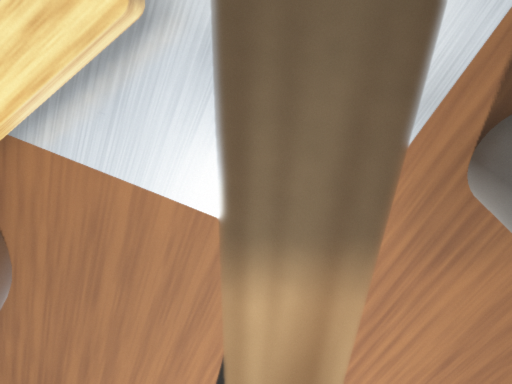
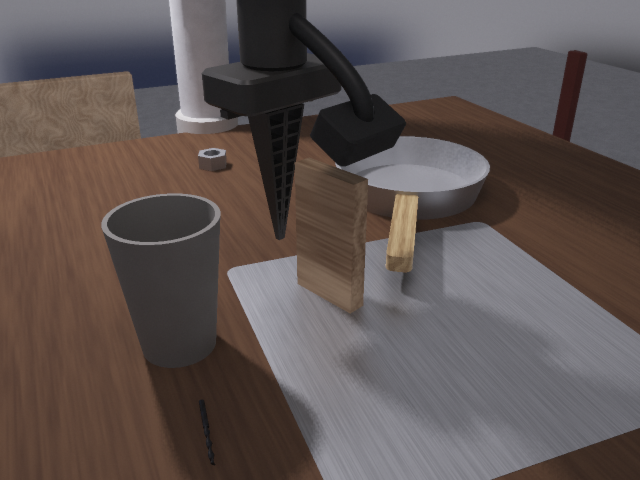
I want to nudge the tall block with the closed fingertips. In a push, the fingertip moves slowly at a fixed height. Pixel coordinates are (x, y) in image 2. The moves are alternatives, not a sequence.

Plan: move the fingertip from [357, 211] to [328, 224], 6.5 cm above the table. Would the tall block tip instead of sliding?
Yes.

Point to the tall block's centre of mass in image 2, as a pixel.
[329, 235]

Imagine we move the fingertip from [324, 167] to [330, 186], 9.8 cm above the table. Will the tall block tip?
Yes.
